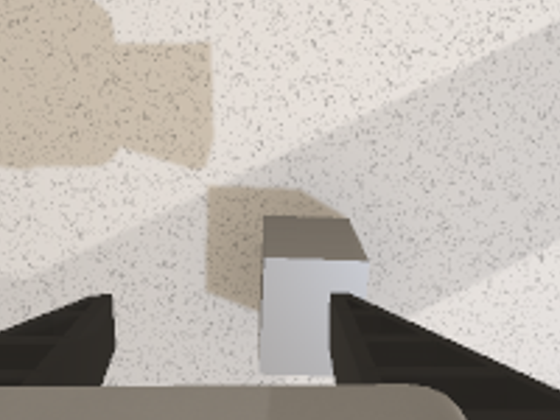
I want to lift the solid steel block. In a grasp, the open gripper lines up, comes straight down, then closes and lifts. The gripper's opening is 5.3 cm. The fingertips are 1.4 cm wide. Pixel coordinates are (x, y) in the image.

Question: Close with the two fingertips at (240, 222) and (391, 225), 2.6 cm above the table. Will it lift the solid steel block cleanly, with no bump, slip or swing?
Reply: Yes
